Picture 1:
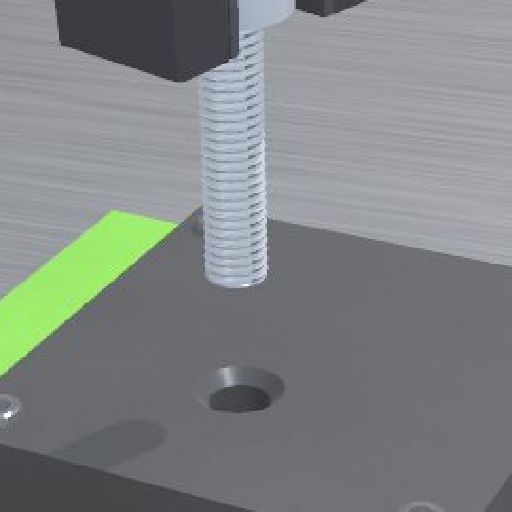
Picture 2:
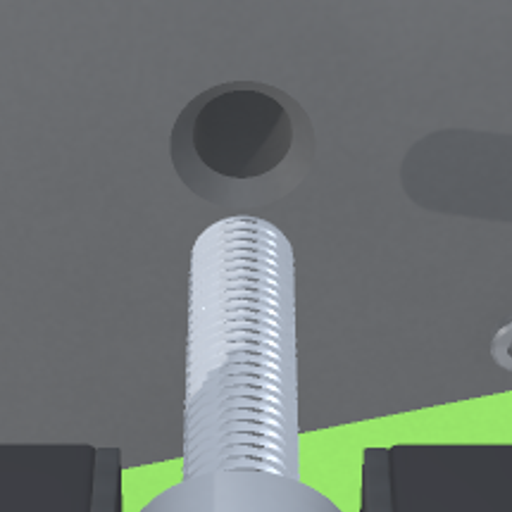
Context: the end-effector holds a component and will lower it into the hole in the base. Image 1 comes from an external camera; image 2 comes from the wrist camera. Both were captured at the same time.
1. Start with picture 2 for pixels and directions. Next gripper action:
It's lined up and straight, so push it straight in.
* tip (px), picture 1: (236, 275)
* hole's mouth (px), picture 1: (239, 389)
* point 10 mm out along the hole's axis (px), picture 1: (237, 321)
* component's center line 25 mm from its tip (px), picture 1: (231, 88)
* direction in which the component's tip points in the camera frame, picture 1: [0.04, 0.86, 0.51]
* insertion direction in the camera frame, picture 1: [0.04, 0.86, 0.51]
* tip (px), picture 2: (241, 257)
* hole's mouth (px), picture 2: (242, 146)
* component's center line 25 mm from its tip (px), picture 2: (240, 464)
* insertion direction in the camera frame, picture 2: [0.07, -0.67, 0.74]
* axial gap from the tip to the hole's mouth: 16.5 mm
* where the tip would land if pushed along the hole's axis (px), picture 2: (242, 145)
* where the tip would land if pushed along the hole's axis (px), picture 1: (239, 389)
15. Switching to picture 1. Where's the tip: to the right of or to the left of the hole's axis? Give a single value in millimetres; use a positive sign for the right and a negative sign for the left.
0.1
